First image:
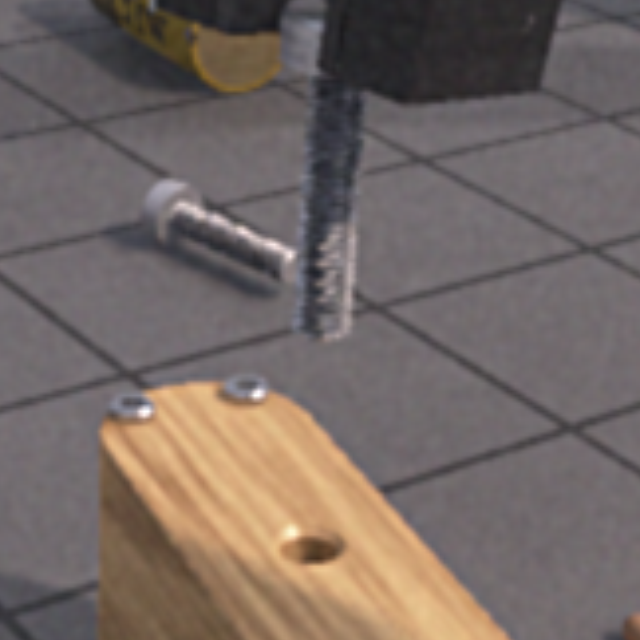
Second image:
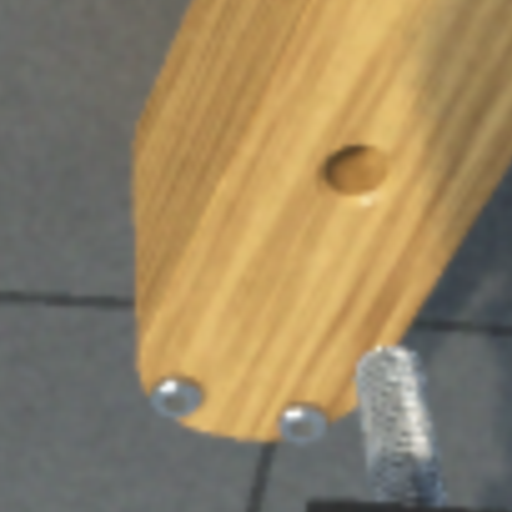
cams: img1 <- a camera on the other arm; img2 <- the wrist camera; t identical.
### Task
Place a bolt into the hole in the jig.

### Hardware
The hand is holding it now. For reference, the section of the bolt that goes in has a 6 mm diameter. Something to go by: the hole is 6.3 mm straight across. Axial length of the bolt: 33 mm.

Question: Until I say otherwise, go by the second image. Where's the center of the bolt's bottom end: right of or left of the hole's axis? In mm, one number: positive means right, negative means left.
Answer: 0.0
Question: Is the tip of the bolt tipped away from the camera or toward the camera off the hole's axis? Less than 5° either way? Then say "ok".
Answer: ok
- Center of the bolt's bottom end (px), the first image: (321, 329)
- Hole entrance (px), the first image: (308, 544)
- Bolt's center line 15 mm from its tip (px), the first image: (330, 190)
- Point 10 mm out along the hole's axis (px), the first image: (313, 463)
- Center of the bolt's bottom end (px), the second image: (388, 368)
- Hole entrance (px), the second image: (357, 176)
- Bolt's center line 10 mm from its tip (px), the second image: (402, 456)
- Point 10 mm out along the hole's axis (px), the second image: (368, 246)
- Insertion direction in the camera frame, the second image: [-0.12, -0.82, 0.56]
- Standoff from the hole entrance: 25.5 mm
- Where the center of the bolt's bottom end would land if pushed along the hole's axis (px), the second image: (357, 177)
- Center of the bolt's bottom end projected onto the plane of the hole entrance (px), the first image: (308, 544)
